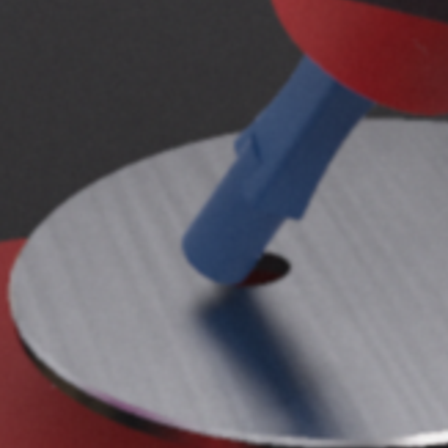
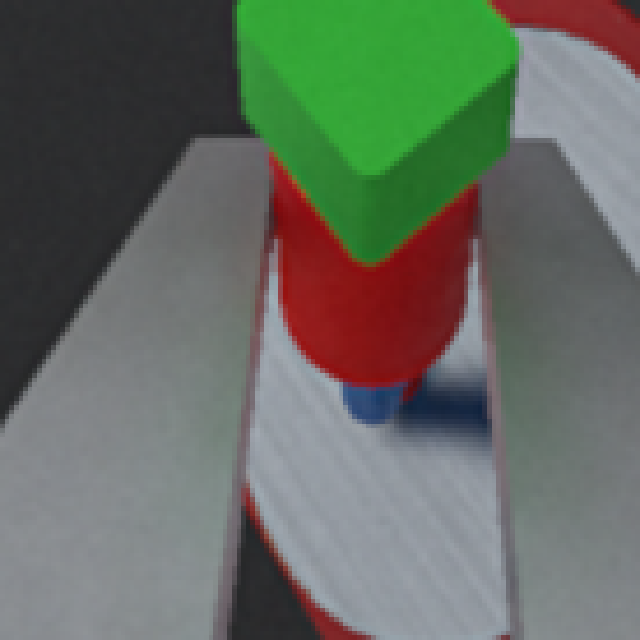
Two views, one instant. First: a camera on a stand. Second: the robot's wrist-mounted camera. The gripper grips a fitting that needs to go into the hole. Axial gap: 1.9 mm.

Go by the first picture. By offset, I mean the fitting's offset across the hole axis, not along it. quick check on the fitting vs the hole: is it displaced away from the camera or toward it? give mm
toward the camera, 1.2 mm

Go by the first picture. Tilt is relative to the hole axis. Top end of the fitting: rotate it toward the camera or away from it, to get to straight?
Away

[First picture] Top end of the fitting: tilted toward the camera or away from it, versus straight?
Toward

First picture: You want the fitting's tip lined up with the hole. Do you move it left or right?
Right

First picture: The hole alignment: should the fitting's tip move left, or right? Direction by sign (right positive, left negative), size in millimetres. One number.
3.3

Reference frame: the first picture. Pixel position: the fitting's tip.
(213, 257)

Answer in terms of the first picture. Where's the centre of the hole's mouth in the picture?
(251, 268)

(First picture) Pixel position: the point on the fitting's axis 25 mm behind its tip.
(352, 59)

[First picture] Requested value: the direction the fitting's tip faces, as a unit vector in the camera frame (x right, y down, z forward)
[-0.39, 0.74, 0.55]

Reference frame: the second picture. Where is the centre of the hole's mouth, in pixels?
(399, 366)

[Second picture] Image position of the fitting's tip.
(372, 392)

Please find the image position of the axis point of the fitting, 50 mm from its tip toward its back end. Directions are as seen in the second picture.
(375, 181)

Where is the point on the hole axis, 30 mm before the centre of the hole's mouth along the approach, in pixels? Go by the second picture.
(231, 277)

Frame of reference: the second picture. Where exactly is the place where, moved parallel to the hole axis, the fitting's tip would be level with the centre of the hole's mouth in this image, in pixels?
(382, 397)

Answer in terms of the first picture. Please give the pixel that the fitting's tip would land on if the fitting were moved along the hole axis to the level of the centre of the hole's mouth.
(214, 277)

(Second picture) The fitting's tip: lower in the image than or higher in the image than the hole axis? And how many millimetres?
Lower, 3.4 mm

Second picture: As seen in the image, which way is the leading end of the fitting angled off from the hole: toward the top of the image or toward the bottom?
bottom

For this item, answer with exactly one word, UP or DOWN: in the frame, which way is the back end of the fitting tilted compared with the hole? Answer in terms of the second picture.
UP
